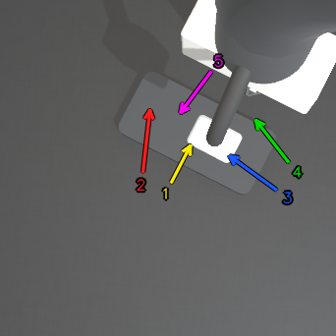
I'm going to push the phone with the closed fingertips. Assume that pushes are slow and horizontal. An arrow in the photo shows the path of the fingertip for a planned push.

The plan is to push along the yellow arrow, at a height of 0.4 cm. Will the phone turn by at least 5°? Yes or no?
No

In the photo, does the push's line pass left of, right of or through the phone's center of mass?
Through it

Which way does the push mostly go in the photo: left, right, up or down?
up

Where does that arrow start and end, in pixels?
From (171, 182) to (190, 145)
